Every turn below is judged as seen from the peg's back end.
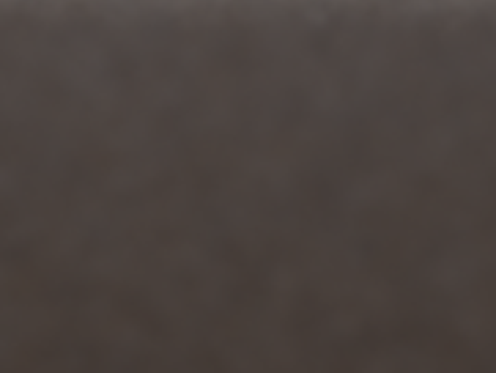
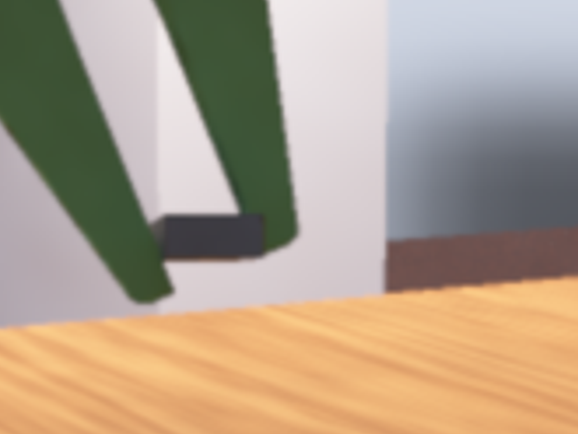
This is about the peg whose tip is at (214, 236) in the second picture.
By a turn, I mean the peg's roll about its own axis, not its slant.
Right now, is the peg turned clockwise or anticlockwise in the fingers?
anticlockwise

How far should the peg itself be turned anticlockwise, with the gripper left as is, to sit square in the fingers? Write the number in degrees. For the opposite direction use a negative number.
-22

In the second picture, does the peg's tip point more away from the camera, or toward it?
toward
